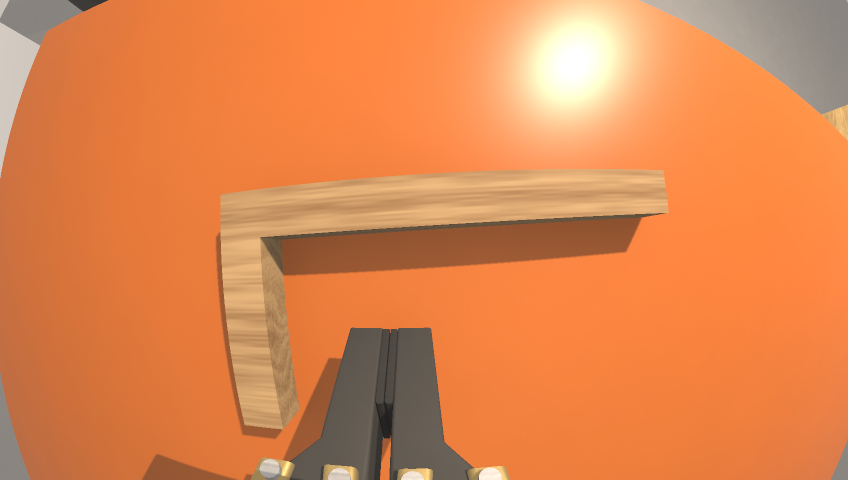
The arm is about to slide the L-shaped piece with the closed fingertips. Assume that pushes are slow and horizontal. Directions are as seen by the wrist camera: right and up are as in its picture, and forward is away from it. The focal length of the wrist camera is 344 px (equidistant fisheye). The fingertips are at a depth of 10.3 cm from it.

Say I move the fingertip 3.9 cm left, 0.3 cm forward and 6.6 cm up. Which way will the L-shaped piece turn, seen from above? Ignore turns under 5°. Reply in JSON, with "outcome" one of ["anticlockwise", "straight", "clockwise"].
{"outcome": "clockwise"}

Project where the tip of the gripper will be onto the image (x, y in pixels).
(278, 144)

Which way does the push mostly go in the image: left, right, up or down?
up

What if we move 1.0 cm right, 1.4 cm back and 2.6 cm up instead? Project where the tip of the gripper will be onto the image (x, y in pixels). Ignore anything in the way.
(425, 271)
